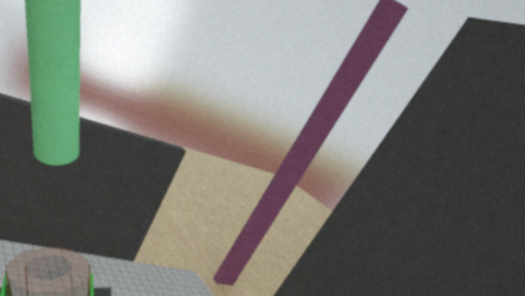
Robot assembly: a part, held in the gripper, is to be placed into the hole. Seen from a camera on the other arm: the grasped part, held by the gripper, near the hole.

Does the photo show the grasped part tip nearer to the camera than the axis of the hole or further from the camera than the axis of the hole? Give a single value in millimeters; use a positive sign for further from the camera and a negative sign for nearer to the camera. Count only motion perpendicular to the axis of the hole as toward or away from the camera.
13.9

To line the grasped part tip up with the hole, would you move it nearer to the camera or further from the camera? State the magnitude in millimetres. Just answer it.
Nearer, 13.9 mm

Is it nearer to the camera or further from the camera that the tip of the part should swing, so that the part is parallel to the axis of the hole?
Nearer

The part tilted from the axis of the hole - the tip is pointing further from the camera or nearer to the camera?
Further
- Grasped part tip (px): (56, 155)
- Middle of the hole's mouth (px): (48, 266)
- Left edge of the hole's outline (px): (24, 267)
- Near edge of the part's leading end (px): (57, 165)
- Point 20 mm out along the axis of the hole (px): (44, 190)
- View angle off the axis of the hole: 59°
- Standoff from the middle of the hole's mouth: 24.0 mm
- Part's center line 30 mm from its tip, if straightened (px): (52, 18)
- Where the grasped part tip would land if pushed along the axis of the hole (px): (59, 240)
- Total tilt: 14°
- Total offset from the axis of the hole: 14.2 mm
